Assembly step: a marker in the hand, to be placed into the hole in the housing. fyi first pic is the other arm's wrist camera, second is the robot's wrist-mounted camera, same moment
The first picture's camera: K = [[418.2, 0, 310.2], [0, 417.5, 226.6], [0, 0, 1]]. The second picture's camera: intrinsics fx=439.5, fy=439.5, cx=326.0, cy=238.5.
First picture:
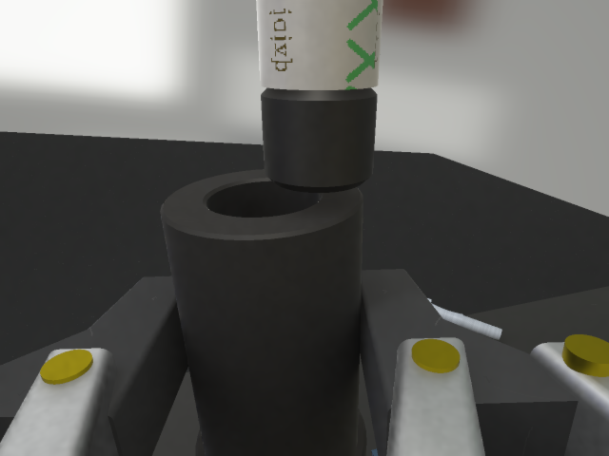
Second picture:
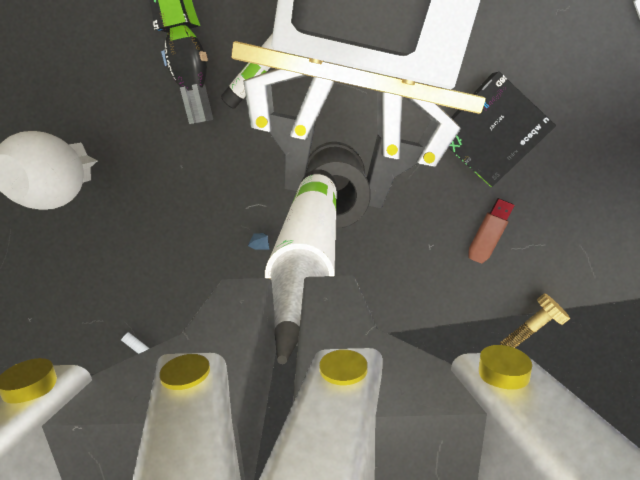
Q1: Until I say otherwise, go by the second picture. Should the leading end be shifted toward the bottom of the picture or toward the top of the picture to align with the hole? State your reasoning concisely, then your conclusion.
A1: Leading end at [318, 186], hole at [336, 195]
Gap along the axis ≈ 2.8 mm
Pushed straight in, it lands at [318, 185]
Its miss has a component of 10.6 px toward the top of the picture
Scale that way ≈ 2.63 px/mm
Offset = 10.6 / 2.63 = 4.0 mm
Final answer: down
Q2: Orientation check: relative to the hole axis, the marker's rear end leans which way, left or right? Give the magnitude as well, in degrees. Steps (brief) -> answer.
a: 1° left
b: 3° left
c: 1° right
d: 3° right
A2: Leading end at [318, 186]
50 mm back along its center line: [310, 227]
If it were straight, that would be at [315, 227]
The difference has a component of 5.1 px left
At about 3.88 px/mm, that's 5.1 / 3.88 = 1.3 mm
Its rear end leans asin(1.3 / 50) = 1° that way, so its leading end points right
Final answer: a
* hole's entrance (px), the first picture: [263, 195]
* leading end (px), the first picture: [318, 178]
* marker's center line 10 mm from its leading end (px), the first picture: [318, 93]
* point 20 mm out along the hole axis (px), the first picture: [250, 25]
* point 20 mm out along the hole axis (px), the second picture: [337, 209]
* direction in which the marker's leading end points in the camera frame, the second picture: [0.03, -0.32, 0.95]
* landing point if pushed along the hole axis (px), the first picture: [319, 200]
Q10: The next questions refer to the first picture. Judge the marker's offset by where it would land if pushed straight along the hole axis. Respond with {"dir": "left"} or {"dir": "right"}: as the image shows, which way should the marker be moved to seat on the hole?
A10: {"dir": "left"}
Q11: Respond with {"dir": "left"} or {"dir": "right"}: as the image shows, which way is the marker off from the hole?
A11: {"dir": "right"}
